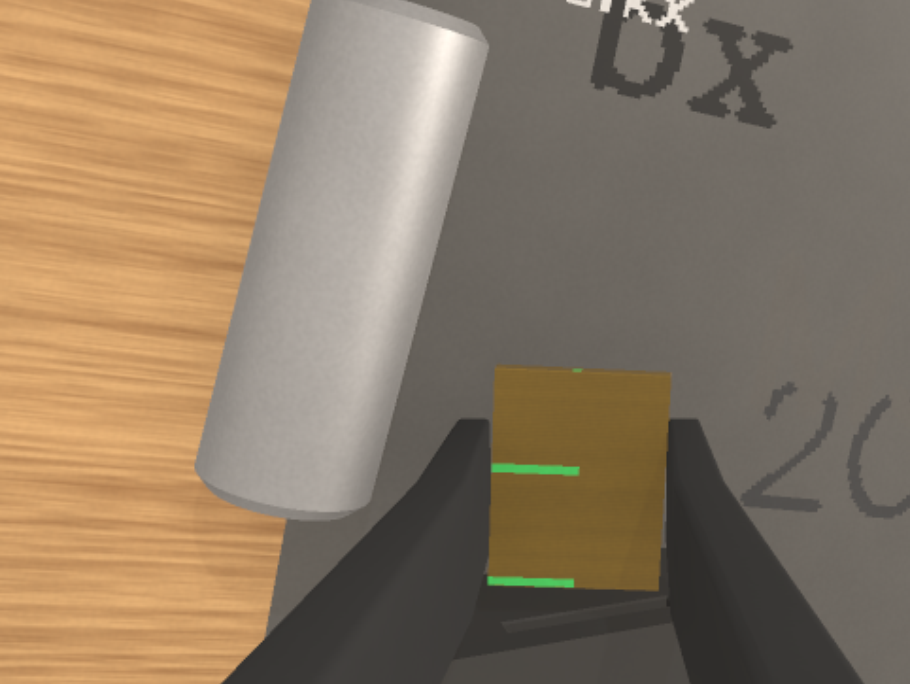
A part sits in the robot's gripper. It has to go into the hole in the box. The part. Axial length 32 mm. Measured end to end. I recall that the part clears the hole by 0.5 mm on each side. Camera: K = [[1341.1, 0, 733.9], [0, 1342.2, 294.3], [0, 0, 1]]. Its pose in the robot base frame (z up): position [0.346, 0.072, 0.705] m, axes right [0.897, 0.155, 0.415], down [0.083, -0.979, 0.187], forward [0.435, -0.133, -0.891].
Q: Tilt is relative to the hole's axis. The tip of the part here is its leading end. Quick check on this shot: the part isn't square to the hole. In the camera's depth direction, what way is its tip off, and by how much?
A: Away from the camera, 2°
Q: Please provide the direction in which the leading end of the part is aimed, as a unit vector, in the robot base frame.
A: [0.12, -0.99, -0.04]
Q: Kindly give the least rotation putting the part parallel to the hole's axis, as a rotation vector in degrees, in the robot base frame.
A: [-3, 0, 2]
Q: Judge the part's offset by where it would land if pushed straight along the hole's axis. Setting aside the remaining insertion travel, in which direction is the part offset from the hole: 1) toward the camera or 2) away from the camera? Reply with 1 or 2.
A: 1
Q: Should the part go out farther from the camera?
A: Yes
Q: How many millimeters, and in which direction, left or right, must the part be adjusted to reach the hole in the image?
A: 2 mm, right
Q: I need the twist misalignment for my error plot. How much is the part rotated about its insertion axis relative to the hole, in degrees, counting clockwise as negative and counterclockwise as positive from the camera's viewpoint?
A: -20°
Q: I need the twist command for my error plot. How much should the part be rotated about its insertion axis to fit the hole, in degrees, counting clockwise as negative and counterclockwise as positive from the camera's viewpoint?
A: 20°
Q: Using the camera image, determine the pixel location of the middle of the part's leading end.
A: (573, 585)
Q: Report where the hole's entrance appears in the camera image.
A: (590, 613)
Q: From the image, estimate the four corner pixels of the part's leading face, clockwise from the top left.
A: (489, 579), (658, 585), (658, 591), (487, 586)
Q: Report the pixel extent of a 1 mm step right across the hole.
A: 6.9
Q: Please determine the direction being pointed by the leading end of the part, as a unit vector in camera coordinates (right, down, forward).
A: [-0.07, 0.97, 0.22]
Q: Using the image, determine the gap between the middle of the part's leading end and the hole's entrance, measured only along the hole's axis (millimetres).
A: 6 mm
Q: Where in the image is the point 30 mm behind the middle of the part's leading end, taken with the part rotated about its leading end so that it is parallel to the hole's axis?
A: (574, 381)
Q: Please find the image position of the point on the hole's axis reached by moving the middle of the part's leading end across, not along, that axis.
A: (590, 576)
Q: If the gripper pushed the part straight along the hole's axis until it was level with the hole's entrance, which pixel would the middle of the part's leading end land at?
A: (573, 623)
